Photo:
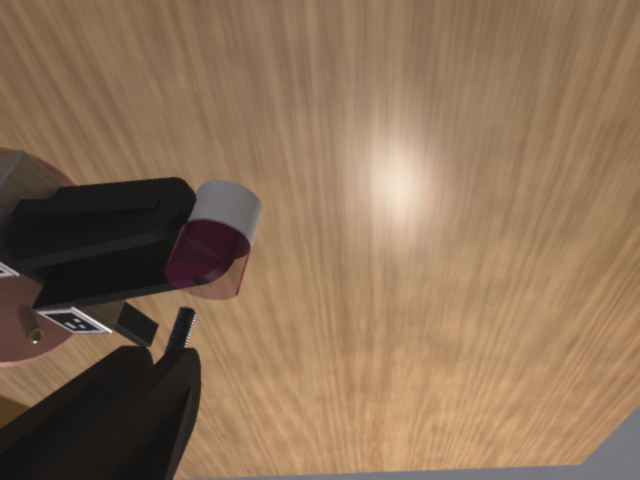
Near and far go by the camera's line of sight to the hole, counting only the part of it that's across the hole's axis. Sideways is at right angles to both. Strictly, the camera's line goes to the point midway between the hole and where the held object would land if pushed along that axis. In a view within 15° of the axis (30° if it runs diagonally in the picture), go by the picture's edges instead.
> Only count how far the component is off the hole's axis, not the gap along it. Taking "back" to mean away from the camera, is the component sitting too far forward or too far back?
too far forward
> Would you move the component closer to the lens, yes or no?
No
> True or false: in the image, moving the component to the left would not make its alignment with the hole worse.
False
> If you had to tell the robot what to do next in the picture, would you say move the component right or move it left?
I'd say move it right.
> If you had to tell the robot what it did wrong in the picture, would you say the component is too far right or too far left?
I'd say it's too far left.
